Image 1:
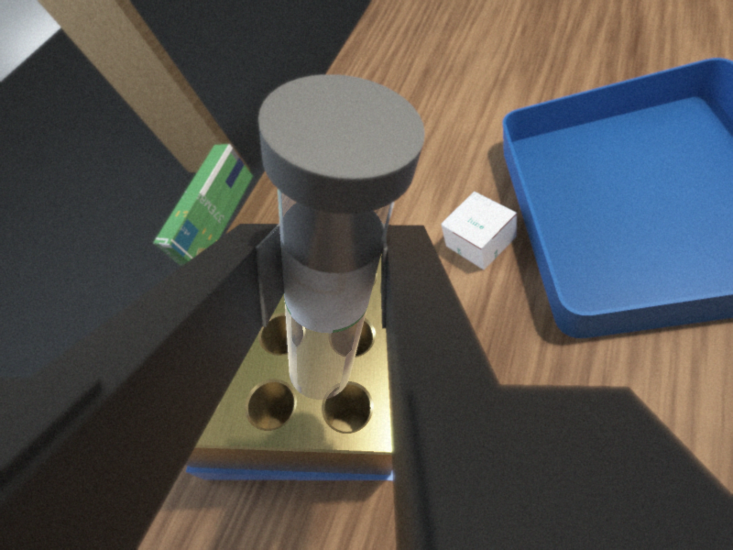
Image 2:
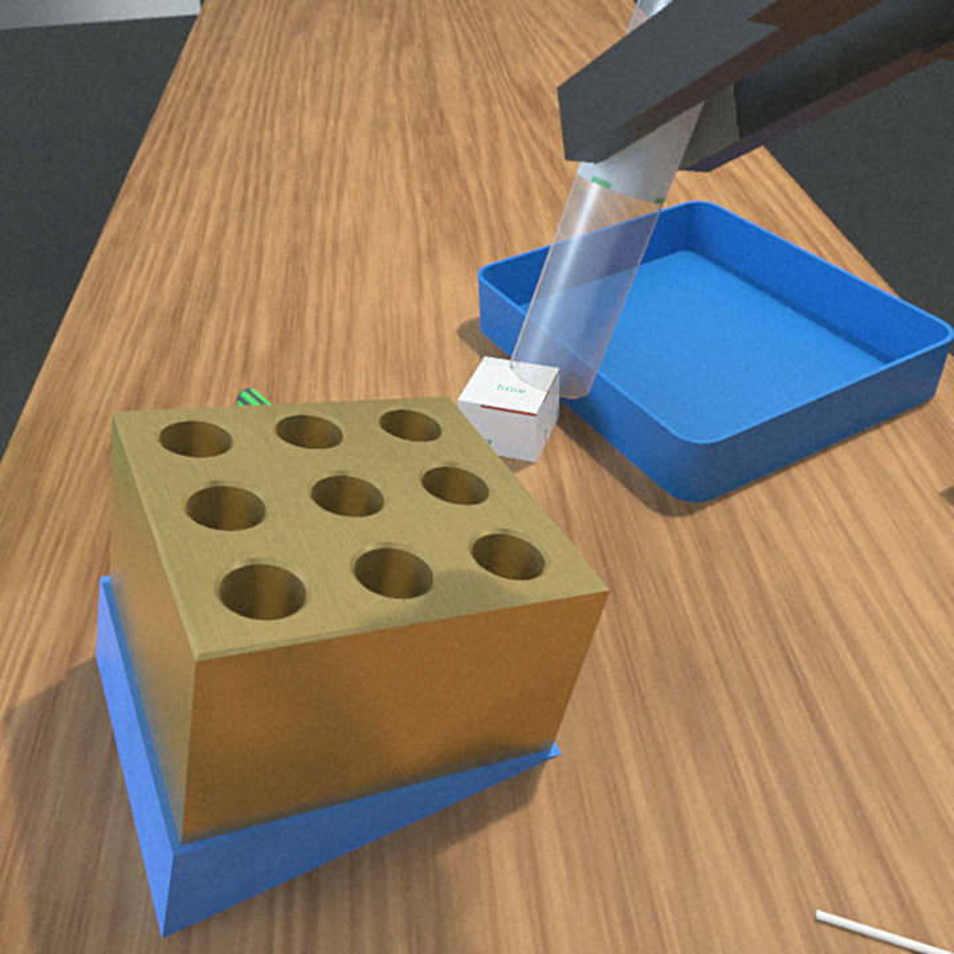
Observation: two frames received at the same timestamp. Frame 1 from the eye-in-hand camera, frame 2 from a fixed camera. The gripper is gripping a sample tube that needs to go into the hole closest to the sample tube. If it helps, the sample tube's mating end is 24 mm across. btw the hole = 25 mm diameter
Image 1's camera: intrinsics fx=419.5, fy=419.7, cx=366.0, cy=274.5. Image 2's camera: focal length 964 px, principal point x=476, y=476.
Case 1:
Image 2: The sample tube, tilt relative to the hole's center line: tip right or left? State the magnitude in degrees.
Left, 4.4°
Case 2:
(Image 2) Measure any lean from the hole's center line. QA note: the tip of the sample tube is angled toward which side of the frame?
Left
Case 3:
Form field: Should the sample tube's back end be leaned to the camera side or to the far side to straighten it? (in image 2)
The back end should be leaned 6.9° to the camera side.
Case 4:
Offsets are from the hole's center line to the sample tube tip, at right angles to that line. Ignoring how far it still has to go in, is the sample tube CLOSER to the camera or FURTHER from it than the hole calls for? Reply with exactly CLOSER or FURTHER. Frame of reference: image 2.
CLOSER
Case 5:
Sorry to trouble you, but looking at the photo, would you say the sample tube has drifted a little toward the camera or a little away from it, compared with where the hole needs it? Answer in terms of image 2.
toward
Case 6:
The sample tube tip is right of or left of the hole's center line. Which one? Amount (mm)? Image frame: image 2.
Left, 3.3 mm
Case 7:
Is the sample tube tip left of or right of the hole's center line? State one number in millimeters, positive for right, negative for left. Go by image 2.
-3.3
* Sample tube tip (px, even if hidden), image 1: x=320, y=370
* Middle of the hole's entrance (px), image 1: x=347, y=406
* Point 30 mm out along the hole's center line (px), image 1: x=344, y=389
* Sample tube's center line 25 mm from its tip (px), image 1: x=322, y=342
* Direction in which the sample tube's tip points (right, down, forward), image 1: [-0.13, 0.57, 0.81]
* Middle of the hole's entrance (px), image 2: x=509, y=553
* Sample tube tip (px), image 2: x=548, y=380
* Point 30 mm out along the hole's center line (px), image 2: x=531, y=478
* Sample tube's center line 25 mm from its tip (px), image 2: x=578, y=299
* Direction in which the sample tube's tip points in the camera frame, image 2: [-0.30, 0.85, 0.42]
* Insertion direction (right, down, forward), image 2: [-0.21, 0.82, 0.52]
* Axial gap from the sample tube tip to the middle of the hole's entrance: 67.5 mm
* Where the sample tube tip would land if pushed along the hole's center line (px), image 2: x=495, y=564
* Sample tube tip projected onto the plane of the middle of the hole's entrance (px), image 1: x=333, y=414
